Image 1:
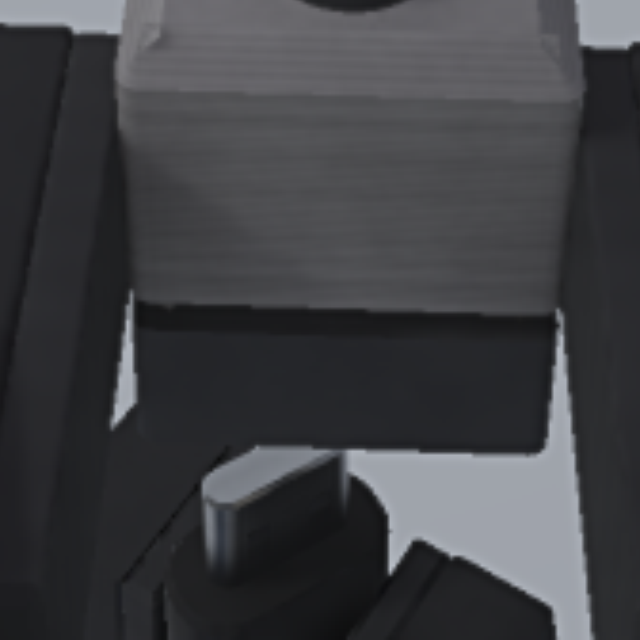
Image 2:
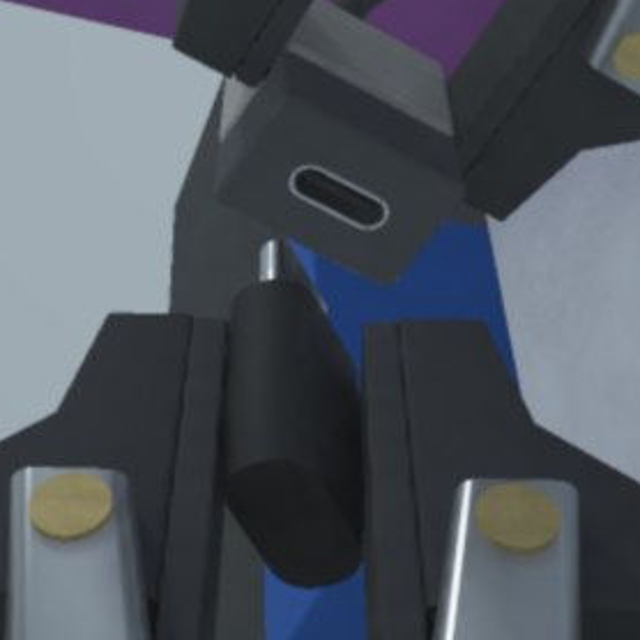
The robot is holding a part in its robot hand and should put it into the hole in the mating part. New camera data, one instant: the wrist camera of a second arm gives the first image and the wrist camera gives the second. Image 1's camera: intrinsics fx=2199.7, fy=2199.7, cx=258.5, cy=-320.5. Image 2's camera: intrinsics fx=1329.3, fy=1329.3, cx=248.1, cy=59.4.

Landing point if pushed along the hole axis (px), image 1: [274, 307]
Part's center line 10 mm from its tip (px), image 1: [278, 577]
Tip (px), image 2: [294, 279]
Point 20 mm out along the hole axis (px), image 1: [338, 594]
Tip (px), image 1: [275, 459]
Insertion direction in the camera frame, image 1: [-0.01, -0.83, -0.56]
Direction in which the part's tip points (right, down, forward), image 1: [-0.02, -0.82, -0.57]
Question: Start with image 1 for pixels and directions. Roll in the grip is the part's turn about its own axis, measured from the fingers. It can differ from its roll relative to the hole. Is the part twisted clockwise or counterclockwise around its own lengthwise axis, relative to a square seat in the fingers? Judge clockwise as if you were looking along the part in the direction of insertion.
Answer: Counterclockwise
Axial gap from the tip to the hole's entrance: 11.6 mm
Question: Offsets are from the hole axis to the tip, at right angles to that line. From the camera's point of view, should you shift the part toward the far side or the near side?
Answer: The near side
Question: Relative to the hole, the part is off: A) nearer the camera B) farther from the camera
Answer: B
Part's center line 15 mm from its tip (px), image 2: [293, 418]
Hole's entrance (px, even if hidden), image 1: [343, 341]
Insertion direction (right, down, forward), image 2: [0.04, -0.47, 0.88]
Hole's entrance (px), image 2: [339, 197]
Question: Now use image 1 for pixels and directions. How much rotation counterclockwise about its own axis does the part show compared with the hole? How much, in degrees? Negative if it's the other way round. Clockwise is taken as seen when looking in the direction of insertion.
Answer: -34
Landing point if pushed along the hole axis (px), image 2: [294, 195]
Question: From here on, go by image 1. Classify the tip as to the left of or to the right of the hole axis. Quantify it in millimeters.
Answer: 3.3 mm left
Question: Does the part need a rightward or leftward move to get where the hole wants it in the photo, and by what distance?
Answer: Rightward, 3.3 mm
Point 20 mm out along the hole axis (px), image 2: [346, 354]
